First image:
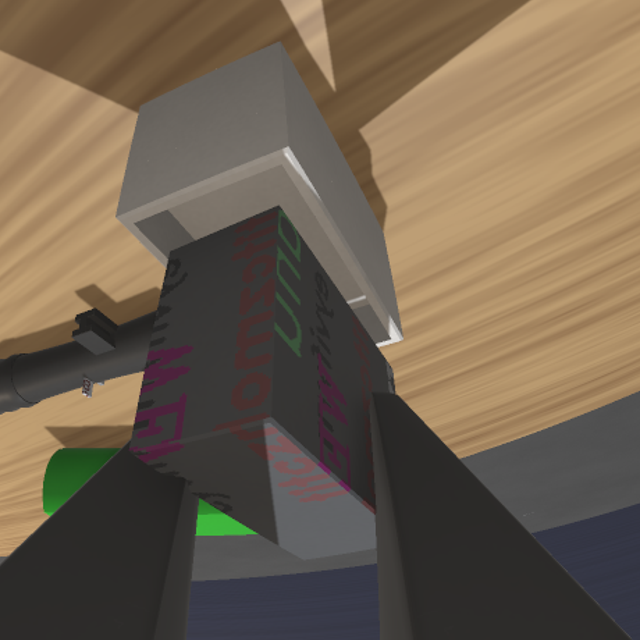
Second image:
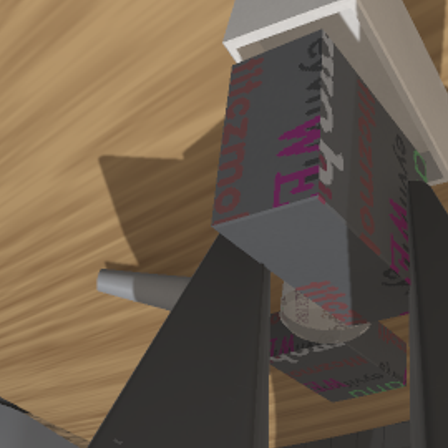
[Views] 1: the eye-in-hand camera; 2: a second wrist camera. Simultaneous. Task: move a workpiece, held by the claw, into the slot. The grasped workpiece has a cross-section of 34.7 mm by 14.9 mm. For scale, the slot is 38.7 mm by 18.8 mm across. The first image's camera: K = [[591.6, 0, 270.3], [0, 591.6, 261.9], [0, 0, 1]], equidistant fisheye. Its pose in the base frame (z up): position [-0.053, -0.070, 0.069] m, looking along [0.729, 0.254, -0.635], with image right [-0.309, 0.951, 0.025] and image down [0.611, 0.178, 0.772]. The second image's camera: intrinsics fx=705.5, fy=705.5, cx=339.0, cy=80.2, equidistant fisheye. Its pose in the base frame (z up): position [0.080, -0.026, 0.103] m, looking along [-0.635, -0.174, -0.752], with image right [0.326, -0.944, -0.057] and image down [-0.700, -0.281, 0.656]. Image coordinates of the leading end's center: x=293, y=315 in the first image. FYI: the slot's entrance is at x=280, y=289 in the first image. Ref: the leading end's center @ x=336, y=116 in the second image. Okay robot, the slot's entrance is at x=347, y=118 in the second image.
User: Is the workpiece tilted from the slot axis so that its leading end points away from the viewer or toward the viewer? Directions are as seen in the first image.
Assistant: Away
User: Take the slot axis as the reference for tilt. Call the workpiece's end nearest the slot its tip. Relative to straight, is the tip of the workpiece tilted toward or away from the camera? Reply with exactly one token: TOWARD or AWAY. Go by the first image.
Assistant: AWAY
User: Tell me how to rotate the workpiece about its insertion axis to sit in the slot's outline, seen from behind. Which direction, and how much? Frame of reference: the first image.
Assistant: Clockwise, 3 degrees
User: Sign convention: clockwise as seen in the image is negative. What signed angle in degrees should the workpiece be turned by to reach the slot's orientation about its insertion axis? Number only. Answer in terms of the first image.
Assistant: -3
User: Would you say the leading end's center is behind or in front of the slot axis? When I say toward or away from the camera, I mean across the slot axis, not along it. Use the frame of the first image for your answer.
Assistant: Behind
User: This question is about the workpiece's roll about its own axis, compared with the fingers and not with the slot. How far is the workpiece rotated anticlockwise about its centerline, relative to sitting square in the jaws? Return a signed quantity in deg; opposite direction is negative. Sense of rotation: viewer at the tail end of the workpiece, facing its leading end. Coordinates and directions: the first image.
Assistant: 29
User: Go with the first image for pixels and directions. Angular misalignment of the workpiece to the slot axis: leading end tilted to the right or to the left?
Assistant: Right
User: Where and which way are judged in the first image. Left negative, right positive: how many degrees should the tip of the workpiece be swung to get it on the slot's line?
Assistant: -3°
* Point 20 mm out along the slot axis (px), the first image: x=286, y=432
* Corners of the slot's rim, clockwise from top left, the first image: x=133, y=223, x=281, y=164, x=391, y=339, x=279, y=370
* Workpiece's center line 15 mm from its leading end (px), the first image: x=292, y=413
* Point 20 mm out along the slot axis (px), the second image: x=340, y=218
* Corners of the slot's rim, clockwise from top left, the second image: x=235, y=48, x=351, y=7, x=444, y=178, x=345, y=203
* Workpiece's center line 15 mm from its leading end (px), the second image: x=336, y=198
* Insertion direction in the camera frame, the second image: [0.06, -0.66, 0.75]
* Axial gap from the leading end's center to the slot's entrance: 2.3 mm
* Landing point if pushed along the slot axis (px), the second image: x=337, y=105
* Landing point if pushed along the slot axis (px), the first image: x=292, y=301
